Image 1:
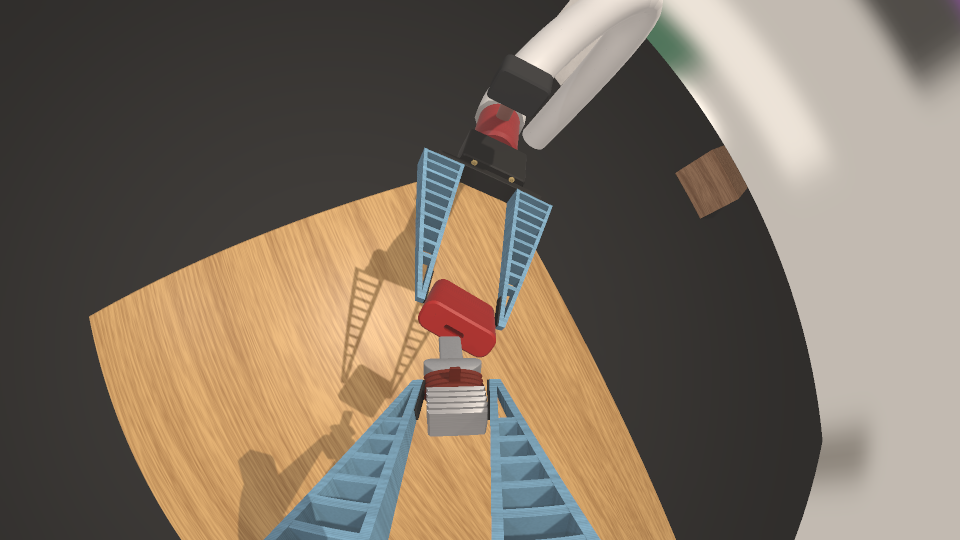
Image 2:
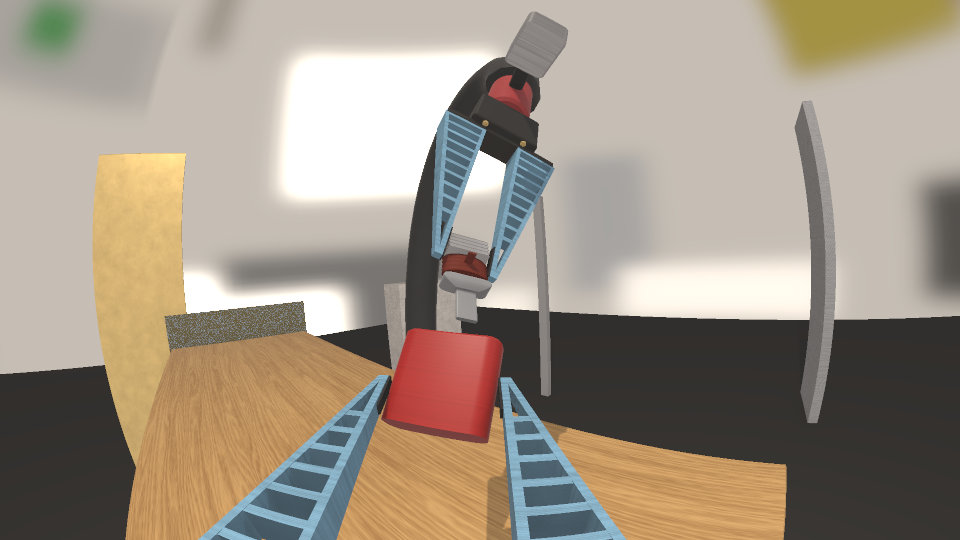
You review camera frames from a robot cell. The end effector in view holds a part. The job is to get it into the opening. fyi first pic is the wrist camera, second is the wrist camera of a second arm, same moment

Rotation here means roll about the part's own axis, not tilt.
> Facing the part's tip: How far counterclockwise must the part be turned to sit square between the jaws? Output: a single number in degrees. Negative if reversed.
-7
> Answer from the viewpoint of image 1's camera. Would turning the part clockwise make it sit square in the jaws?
no
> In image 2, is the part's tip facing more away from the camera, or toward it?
toward
